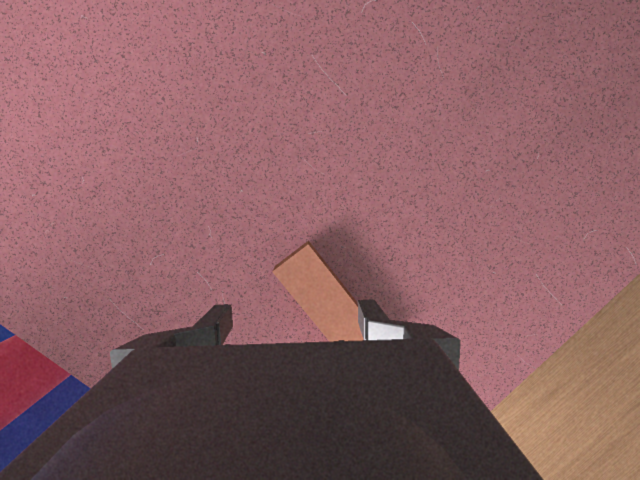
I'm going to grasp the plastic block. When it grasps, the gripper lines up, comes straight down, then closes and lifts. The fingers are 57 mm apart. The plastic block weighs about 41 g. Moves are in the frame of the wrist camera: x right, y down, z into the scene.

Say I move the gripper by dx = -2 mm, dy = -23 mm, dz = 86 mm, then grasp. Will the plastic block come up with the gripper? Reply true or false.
false

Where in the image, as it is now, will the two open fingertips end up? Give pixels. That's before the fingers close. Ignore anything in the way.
(262, 255) and (341, 253)

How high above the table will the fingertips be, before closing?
5 mm

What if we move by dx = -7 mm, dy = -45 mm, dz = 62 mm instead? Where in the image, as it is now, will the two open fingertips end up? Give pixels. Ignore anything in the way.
(247, 222) and (335, 220)

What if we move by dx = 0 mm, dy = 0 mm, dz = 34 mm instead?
(248, 301) and (350, 297)

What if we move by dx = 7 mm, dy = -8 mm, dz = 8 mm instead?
(251, 294) and (370, 290)

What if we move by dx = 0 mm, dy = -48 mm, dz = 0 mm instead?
(232, 208) and (357, 205)
